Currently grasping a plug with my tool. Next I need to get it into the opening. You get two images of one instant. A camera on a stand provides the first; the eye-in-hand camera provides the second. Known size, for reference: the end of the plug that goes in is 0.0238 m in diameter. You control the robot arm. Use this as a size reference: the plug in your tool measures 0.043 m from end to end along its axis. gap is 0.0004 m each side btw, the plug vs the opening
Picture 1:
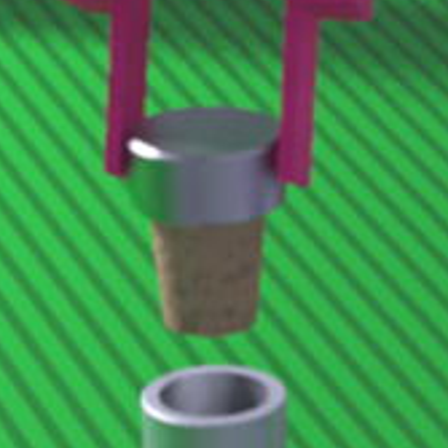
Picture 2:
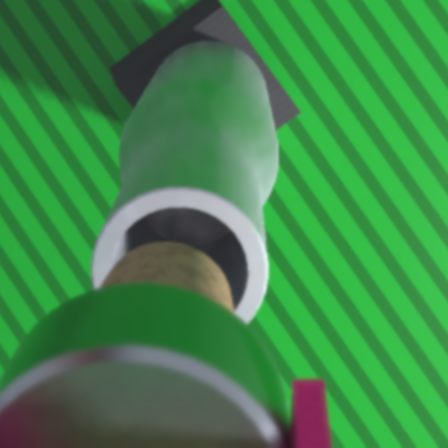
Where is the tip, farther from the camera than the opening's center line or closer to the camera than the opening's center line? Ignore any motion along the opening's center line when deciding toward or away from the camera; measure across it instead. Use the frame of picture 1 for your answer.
Closer
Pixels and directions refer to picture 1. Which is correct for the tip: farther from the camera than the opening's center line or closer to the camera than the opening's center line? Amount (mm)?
3.8 mm closer
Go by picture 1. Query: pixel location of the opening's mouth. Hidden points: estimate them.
(214, 394)
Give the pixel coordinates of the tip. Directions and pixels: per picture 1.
(210, 319)
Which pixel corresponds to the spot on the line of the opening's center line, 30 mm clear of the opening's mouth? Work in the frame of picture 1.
(210, 266)
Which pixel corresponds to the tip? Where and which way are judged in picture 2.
(166, 303)
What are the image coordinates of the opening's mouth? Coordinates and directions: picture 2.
(179, 272)
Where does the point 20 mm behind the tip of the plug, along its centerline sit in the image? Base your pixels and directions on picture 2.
(151, 378)
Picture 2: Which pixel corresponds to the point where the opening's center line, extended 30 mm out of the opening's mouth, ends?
(163, 365)
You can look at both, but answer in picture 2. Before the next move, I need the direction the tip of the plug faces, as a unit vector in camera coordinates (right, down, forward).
[-0.01, -0.16, 0.99]
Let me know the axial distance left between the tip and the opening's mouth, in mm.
19.3
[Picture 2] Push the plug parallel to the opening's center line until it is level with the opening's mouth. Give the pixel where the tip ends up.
(175, 252)
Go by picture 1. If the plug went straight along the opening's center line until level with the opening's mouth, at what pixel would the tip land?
(213, 401)
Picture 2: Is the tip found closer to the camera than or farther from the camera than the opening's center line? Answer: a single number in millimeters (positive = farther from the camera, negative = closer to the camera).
-3.6
